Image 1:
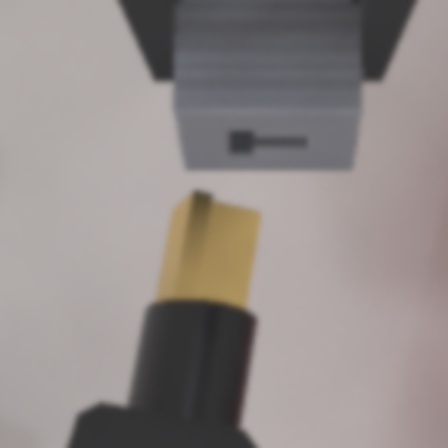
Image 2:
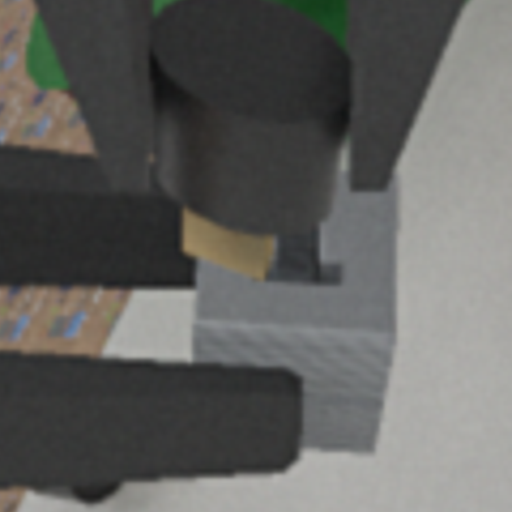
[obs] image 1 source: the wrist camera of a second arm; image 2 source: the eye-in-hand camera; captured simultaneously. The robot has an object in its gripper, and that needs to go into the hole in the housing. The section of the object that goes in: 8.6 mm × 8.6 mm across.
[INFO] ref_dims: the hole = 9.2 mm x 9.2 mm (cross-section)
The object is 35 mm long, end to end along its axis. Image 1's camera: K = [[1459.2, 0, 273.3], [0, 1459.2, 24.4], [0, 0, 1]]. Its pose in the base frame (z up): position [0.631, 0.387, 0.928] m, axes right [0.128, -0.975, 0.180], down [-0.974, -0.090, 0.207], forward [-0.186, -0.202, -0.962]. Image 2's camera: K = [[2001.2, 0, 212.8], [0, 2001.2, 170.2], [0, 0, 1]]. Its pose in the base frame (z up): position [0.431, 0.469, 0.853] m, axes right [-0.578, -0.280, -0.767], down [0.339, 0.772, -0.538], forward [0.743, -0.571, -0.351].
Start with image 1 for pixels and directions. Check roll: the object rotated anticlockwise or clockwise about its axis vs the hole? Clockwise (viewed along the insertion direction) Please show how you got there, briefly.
Across its tip, its midline runs from (184, 198) to (254, 215)
Matched to the hole, that would run from (183, 201) to (256, 212)
So it's rolled about 19° clockwise
Final answer: Clockwise
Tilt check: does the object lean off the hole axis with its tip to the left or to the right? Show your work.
Tip at (219, 206)
20 mm back along its center line: (188, 388)
If it were straight, that would be at (216, 391)
The difference has a component of 28.8 px to the left
At about 9.56 px/mm, that's 28.8 / 9.56 = 3.0 mm
Its tail end leans asin(3.0 / 20) = 9° that way, so its tip points to the right
Final answer: Right
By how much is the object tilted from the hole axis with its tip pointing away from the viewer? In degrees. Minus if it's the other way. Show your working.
If it were straight, the object would be seen about 73° from end-on
It's seen about 74° from end-on
Its tail end leans 74 - 73 = 1° away from the viewer, so its tip points toward the viewer
Final answer: -1
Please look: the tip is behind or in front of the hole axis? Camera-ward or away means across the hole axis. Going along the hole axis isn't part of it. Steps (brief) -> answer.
Image 1: tip at (219, 206), hole at (268, 144)
Image 2: tip at (238, 231), hole at (298, 245)
Let g be the gap along the axis, d the offset away from image 1's camera, and s the offset to the right in image 1
s ≈ -5.4 mm
In image 1 it looks 6.8 mm out along the axis: 0.94 g + 0.33 d + 0.01 s = 6.8
In image 2 it looks -6.1 mm across the axis (right is positive): 1.0 d - 0.03 s = -6.1
Solving: g = 9.5 mm, d = -6.3 mm
Final answer: In front
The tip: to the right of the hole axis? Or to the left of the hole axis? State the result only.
Left
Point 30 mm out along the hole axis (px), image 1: (267, 406)
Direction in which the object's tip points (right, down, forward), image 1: [0.15, -0.90, 0.40]
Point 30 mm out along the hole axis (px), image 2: (318, 65)
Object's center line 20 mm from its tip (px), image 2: (245, 137)
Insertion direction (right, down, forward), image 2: [-0.03, 0.59, 0.81]
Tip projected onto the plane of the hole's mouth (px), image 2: (235, 283)
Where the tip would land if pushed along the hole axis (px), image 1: (220, 125)
